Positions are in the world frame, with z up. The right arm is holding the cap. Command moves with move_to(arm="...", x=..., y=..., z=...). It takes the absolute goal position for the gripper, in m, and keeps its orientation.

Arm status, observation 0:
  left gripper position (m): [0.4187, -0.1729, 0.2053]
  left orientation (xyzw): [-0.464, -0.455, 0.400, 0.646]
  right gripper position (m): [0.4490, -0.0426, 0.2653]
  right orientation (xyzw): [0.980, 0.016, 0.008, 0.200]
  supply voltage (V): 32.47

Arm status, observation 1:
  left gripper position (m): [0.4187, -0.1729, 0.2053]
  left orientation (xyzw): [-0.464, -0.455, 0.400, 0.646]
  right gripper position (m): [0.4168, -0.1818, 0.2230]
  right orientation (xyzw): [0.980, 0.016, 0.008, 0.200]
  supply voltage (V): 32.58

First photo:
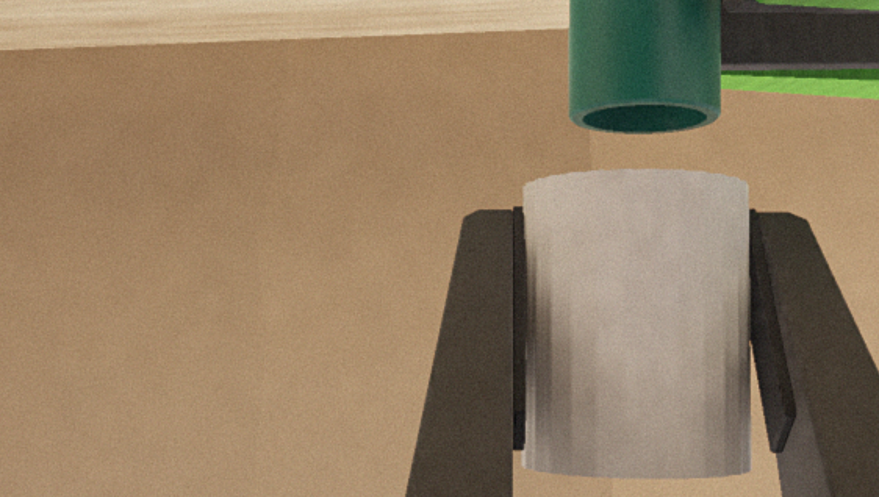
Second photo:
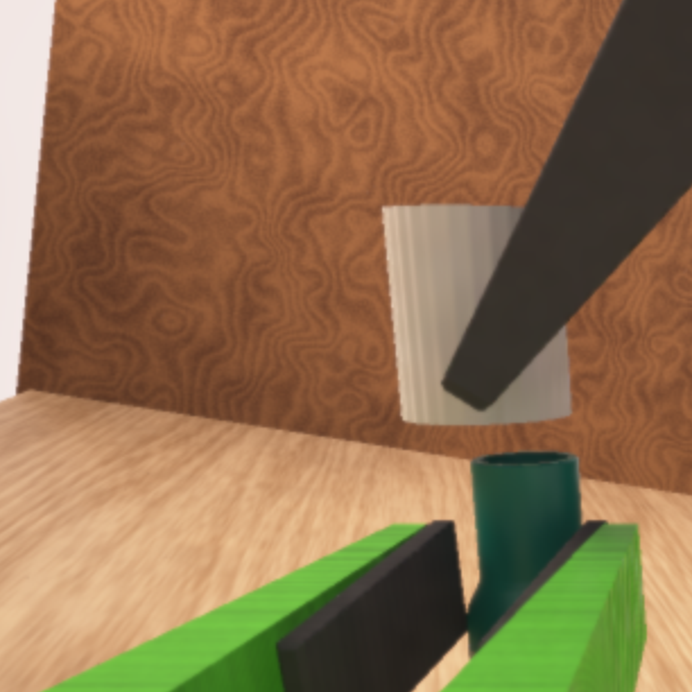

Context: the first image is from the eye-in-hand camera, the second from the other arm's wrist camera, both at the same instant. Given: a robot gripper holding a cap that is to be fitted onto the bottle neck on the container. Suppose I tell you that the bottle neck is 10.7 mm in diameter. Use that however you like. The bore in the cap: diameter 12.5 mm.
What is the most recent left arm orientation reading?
[-0.464, -0.455, 0.400, 0.646]

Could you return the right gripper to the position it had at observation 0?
move_to(arm="right", x=0.4490, y=-0.0426, z=0.2653)

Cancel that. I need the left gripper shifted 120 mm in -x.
move_to(arm="left", x=0.2987, y=-0.1729, z=0.2053)
